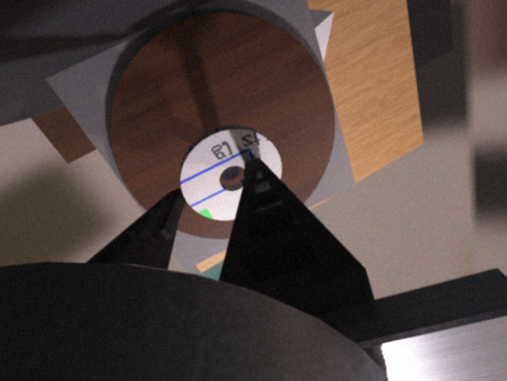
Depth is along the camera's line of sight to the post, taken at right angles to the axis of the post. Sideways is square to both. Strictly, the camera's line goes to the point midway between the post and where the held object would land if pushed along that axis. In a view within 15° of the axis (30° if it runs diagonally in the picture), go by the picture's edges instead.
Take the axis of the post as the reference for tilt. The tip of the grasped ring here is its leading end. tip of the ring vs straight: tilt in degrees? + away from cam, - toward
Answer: -10°
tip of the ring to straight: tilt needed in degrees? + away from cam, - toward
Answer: +10°
